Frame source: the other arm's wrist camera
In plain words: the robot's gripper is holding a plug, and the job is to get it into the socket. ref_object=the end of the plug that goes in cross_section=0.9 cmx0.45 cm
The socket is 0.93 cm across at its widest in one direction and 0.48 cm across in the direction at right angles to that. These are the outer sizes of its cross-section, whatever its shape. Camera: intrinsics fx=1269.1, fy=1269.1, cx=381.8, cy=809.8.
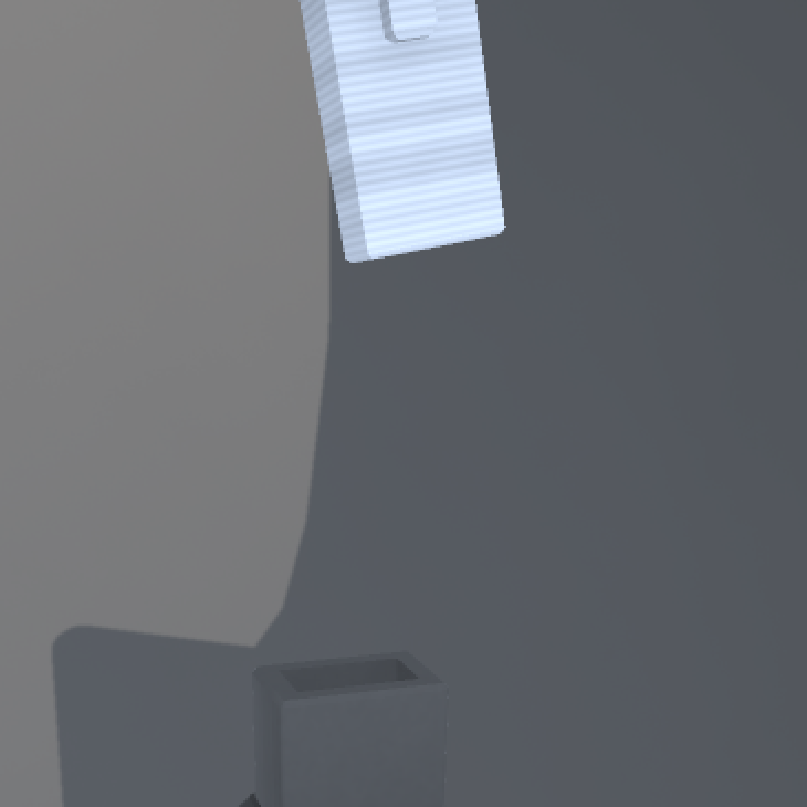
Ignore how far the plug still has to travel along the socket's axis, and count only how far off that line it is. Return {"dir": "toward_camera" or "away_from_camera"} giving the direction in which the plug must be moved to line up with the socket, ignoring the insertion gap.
{"dir": "away_from_camera"}

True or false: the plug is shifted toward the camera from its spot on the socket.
True

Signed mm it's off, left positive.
-5 mm

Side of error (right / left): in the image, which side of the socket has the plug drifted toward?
Right

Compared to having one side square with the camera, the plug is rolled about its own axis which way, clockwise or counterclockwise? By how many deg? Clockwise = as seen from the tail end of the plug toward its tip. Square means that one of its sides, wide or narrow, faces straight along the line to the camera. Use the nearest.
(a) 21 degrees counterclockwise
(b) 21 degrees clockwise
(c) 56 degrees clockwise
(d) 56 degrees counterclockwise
a

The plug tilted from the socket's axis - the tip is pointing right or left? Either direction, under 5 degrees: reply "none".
right

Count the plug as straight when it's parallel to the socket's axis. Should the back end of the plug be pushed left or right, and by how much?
Right, 11°
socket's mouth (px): (349, 674)
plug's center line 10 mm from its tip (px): (397, 66)
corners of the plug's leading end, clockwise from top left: (346, 264), (369, 259), (505, 233), (477, 239)
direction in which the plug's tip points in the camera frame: [0.18, 0.90, 0.39]
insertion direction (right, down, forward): [-0.01, 0.90, 0.43]
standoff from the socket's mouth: 29 mm
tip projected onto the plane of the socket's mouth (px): (413, 684)
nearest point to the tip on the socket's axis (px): (350, 246)
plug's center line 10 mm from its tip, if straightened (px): (430, 62)
